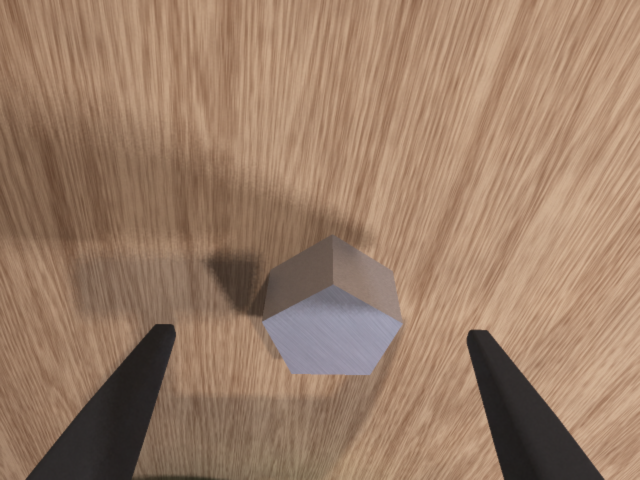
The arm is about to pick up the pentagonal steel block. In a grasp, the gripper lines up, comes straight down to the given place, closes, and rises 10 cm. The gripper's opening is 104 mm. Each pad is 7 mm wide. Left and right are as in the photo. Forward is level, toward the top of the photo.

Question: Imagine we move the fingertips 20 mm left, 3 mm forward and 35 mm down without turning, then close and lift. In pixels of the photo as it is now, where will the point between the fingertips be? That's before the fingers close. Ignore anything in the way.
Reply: (274, 263)

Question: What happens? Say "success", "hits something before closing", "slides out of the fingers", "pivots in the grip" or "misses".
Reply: slides out of the fingers

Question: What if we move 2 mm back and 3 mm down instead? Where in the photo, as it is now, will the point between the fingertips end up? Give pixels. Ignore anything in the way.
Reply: (321, 329)

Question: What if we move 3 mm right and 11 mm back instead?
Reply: (328, 352)
